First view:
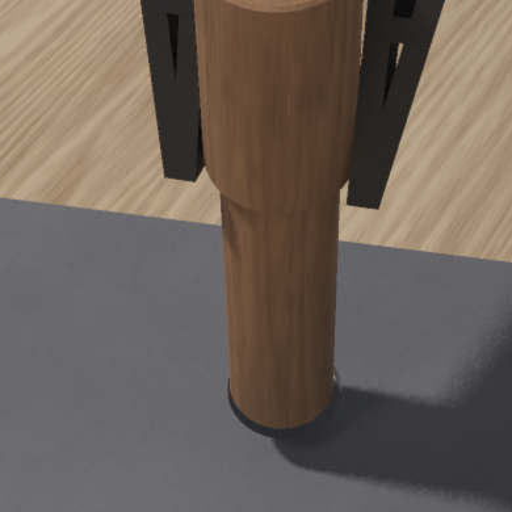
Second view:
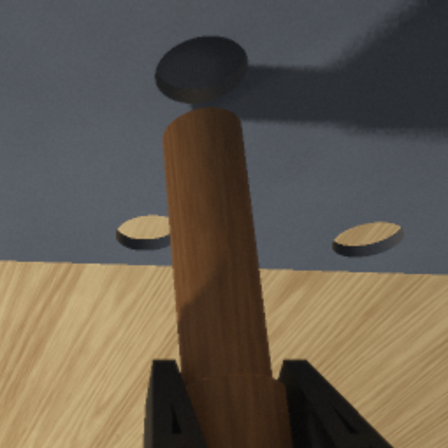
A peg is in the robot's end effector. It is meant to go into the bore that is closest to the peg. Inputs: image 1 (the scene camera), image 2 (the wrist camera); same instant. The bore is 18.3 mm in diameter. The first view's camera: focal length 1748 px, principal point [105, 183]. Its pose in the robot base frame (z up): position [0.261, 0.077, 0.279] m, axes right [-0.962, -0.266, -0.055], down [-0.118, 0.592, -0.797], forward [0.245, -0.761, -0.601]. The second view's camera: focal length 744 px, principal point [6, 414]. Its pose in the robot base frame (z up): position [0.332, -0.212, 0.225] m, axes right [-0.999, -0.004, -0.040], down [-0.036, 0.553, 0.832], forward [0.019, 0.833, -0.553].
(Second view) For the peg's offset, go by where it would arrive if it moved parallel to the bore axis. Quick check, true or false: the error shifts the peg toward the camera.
False
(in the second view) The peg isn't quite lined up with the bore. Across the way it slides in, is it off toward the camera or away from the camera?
away
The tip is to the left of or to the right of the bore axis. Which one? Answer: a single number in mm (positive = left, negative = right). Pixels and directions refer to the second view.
0
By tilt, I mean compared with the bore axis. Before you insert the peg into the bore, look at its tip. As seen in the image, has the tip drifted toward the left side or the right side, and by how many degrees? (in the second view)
The left side, 2.4 degrees
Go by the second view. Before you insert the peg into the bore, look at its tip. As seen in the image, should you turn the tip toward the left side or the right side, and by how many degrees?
The right side, 2.4 degrees
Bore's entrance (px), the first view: [284, 388]
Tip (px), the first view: [281, 383]
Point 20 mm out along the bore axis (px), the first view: [278, 320]
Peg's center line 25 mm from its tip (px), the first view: [280, 292]
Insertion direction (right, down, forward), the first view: [0.12, 0.61, 0.78]
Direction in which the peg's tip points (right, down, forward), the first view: [0.08, 0.61, 0.79]
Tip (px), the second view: [201, 134]
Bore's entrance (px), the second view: [200, 71]
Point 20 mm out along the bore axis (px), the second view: [205, 155]
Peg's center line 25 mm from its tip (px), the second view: [212, 241]
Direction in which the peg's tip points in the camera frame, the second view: [0.00, -0.95, 0.32]
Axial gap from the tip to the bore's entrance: 11 mm
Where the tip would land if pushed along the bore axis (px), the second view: [199, 91]
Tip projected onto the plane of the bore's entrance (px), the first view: [284, 419]
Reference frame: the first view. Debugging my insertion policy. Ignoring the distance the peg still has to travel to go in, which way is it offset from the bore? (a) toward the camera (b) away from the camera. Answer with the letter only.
a
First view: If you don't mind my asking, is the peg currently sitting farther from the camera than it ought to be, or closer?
closer
